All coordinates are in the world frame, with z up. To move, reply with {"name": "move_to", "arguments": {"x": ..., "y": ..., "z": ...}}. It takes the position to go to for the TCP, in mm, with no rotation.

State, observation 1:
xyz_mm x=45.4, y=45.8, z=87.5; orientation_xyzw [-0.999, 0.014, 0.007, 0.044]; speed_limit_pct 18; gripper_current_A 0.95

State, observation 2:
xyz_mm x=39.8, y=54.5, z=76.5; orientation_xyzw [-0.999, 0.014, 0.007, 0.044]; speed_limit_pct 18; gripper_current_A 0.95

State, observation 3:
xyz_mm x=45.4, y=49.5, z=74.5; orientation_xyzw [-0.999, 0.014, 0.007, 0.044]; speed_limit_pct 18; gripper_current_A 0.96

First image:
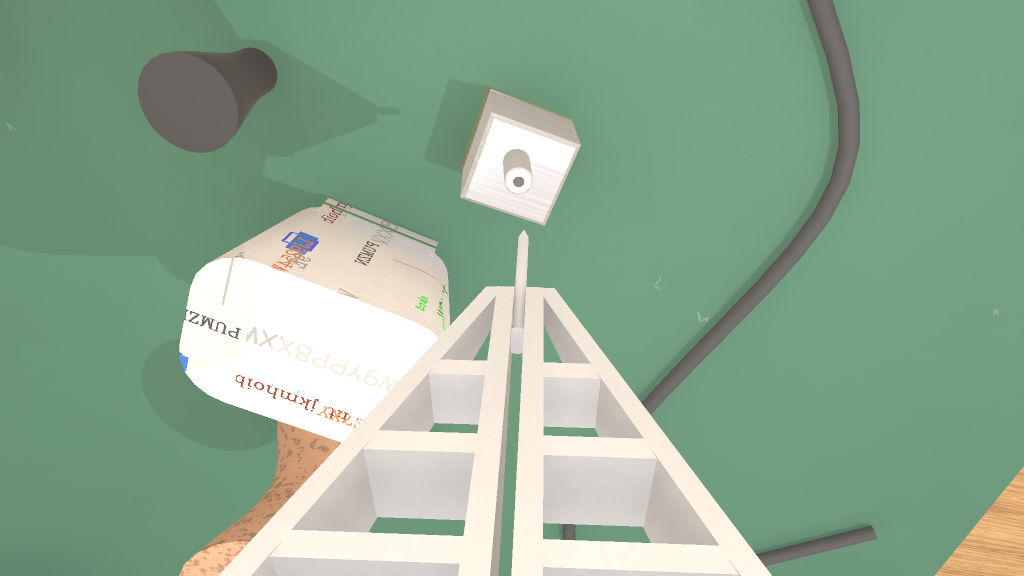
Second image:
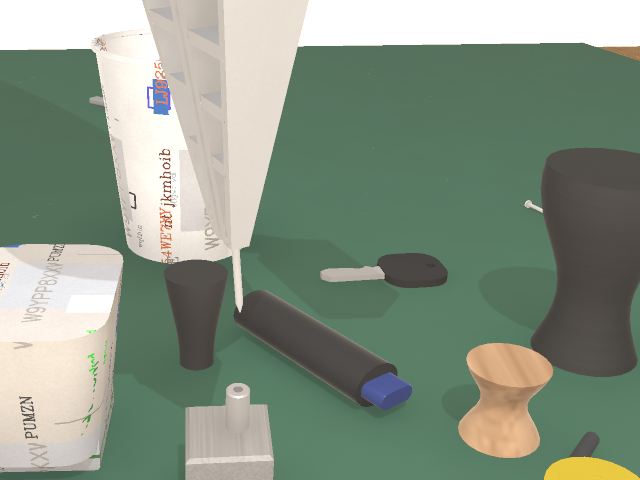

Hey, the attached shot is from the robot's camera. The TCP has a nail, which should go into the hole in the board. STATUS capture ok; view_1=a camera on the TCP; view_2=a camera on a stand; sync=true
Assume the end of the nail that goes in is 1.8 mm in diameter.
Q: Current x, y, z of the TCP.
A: x=45.4, y=49.5, z=74.5

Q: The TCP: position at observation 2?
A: x=39.8, y=54.5, z=76.5

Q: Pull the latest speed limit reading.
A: 18%

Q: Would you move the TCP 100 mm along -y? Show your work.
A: Now at x=45.4, y=49.5, z=74.5
Move by x=0.0, y=-100.0, z=0.0
x: 45.4 + 0.0 = 45.4
y: 49.5 - 100.0 = -50.5
z: 74.5 + 0.0 = 74.5
Answer: {"name": "move_to", "arguments": {"x": 45.4, "y": -50.5, "z": 74.5}}
